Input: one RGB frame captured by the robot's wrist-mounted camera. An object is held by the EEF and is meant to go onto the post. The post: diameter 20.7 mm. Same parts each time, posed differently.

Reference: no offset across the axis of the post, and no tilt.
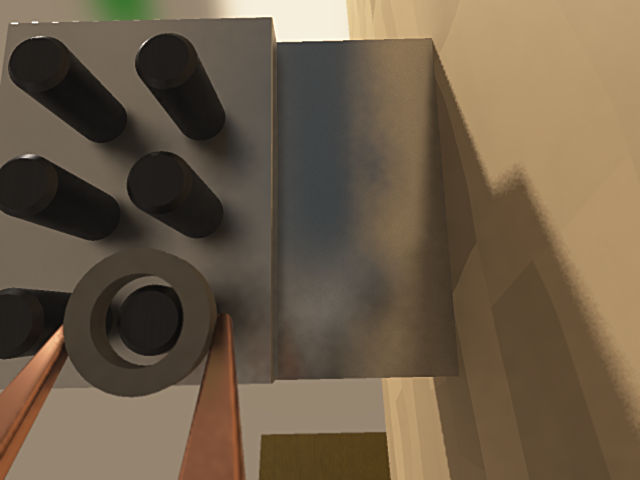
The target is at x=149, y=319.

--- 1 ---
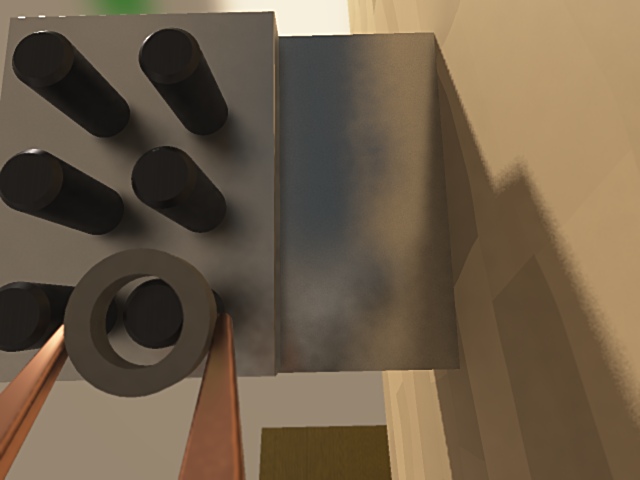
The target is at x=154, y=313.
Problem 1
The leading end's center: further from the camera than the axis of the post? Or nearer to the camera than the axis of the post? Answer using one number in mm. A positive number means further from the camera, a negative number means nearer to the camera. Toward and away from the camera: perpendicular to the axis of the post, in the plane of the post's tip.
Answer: 1.1

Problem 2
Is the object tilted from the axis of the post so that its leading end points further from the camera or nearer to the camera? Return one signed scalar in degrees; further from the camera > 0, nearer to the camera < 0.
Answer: 0

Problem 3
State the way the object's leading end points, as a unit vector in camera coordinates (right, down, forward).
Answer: [0.01, 0.17, 0.99]

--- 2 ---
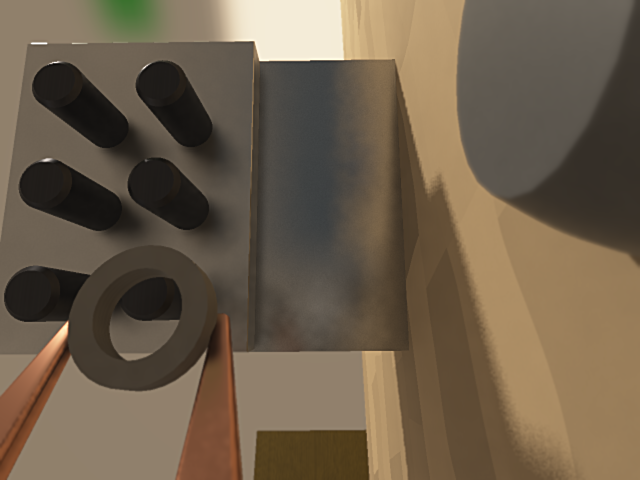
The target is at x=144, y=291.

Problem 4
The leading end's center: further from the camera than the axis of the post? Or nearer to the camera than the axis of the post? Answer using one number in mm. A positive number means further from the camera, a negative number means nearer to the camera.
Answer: -16.0

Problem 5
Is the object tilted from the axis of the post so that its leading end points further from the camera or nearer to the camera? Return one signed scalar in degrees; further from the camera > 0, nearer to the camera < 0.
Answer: -7

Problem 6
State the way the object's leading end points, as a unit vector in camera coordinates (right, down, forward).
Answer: [0.12, 0.40, 0.91]

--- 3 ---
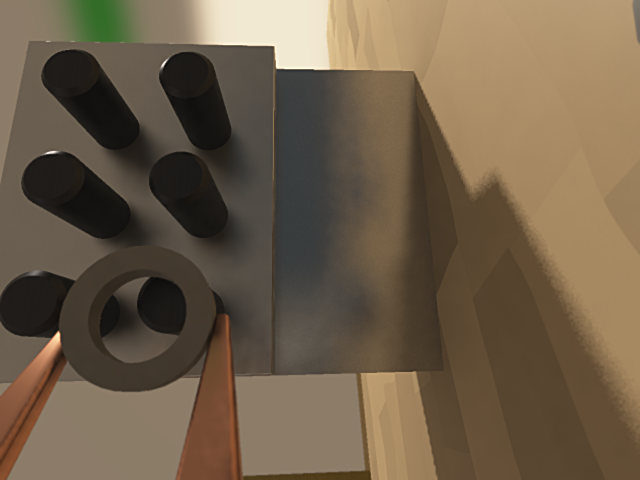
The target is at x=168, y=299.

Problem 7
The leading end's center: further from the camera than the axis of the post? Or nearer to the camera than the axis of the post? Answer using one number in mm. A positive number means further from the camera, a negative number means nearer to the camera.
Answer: 0.8

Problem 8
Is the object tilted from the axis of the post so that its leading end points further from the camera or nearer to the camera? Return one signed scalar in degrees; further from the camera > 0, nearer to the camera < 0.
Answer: 2

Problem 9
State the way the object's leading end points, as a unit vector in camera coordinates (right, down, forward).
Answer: [-0.12, 0.35, 0.93]

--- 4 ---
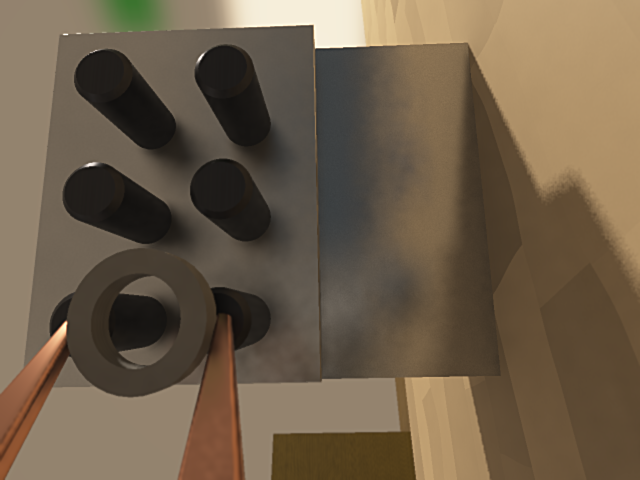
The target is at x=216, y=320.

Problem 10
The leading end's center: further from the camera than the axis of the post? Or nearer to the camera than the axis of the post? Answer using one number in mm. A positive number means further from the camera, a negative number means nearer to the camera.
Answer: 17.5

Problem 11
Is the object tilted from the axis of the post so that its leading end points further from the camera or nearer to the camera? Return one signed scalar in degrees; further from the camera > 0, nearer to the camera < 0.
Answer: -4

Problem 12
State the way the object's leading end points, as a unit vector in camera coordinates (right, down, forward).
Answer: [0.09, 0.18, 0.98]

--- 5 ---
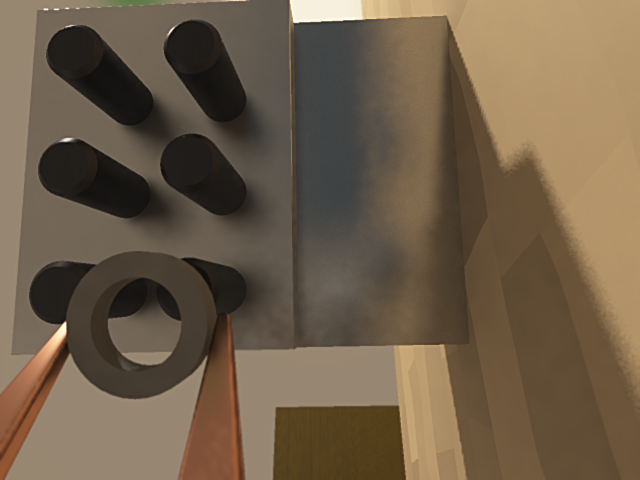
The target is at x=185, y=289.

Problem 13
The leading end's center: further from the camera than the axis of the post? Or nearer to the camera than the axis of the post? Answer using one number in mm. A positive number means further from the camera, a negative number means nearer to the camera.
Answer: 6.5

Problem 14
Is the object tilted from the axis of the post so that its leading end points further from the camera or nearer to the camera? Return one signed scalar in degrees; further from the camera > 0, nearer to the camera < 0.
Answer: -2

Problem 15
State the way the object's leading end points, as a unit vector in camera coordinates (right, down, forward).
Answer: [0.07, 0.07, 1.00]
